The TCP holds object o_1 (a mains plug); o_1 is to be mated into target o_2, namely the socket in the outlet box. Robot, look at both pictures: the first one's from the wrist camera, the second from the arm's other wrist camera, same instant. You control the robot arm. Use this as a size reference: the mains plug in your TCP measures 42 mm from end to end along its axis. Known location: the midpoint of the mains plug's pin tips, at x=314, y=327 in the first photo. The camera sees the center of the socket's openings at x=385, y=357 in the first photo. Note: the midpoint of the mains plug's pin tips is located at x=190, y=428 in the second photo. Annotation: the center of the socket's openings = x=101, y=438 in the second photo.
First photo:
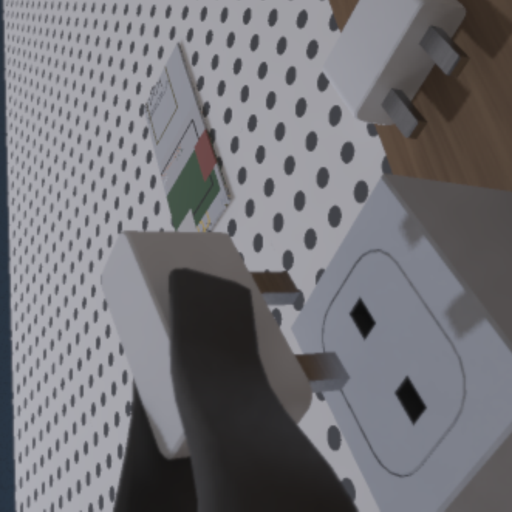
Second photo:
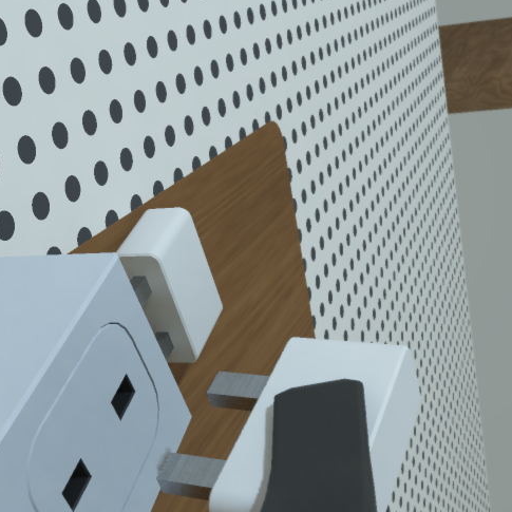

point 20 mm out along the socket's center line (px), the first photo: x=308, y=354
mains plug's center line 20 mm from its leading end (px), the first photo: x=236, y=331
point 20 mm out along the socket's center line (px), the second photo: x=190, y=442
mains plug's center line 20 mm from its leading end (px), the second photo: x=279, y=440
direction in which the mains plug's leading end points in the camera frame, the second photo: [-0.91, 0.00, 0.41]
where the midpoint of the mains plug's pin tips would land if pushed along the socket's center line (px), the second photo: x=116, y=425
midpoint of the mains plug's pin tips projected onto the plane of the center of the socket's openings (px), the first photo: x=378, y=330
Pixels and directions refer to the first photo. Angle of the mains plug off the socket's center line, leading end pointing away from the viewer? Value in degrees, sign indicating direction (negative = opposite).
+4
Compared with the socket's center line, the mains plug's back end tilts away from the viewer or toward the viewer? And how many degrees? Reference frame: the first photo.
4° toward
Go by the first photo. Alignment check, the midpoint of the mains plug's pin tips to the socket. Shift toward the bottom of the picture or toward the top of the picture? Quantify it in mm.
5.6 mm down
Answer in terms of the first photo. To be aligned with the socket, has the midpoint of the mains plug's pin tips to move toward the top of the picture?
no
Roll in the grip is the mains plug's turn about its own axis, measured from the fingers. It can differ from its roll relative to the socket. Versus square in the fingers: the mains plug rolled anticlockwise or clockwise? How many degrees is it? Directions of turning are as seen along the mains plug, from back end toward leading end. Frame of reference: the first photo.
0°
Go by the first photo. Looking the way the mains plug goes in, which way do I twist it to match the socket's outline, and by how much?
Counterclockwise, 2°
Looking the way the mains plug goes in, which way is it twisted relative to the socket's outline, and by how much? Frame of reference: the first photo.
Clockwise, 2°
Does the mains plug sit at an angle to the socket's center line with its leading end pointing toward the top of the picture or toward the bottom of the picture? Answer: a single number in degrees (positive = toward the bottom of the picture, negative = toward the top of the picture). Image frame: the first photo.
-4
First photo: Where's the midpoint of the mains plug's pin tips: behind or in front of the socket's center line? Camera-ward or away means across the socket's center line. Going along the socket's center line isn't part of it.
behind
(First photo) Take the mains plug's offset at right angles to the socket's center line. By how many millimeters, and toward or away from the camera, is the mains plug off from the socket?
1.8 mm away from the camera.
